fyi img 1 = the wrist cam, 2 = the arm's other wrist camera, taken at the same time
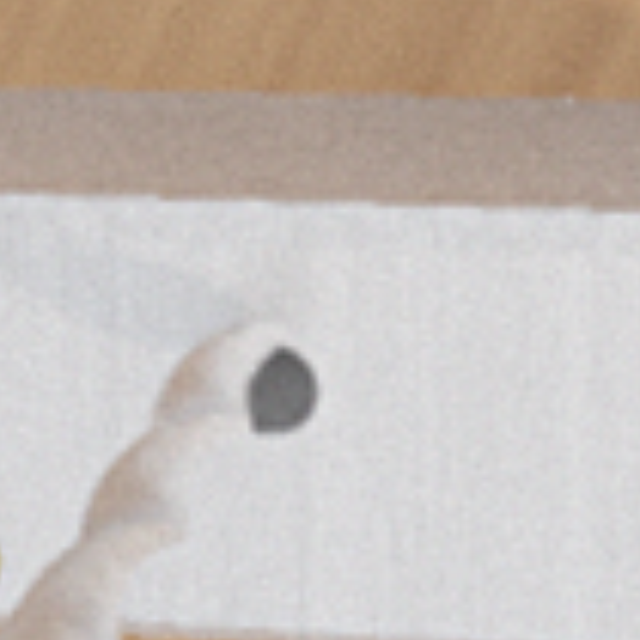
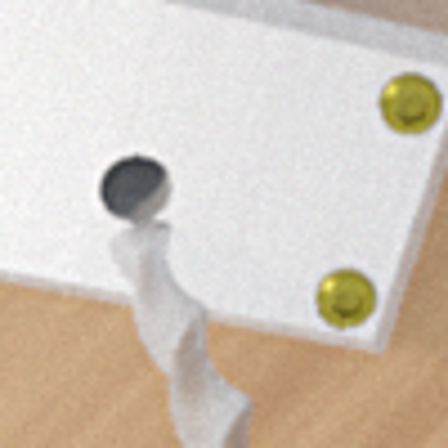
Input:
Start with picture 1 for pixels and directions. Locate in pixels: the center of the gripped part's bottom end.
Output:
(244, 345)
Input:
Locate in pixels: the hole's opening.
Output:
(268, 389)
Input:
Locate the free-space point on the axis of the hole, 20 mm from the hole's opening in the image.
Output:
(222, 530)
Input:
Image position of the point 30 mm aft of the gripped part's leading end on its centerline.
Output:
(109, 564)
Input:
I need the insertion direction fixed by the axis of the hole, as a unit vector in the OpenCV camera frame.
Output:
[0.24, -0.27, 0.93]
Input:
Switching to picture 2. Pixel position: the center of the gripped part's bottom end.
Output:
(140, 237)
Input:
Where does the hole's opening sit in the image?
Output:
(135, 188)
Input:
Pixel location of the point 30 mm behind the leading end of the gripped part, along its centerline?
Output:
(220, 430)
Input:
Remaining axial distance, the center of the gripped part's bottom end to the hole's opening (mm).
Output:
2 mm
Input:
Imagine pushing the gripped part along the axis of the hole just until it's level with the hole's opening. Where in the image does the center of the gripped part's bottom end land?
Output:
(138, 228)
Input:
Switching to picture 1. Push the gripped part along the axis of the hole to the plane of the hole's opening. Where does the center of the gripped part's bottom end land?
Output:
(248, 335)
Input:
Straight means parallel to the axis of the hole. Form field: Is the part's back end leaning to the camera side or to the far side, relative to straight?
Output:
The back end leans 2° to the far side.
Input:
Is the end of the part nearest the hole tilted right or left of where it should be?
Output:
right
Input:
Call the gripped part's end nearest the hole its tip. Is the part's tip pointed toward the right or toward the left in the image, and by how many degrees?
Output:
Toward the right, 5°
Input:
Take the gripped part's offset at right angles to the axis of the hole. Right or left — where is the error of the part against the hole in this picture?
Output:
Left
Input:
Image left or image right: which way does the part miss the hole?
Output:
Image left
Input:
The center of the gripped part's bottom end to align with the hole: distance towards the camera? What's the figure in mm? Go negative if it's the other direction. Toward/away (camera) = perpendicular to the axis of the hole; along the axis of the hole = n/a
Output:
-3
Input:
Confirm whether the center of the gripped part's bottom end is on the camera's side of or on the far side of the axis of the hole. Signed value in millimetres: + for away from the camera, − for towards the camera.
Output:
-3
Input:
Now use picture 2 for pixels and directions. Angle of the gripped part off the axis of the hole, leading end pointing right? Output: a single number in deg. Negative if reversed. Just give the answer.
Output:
-5
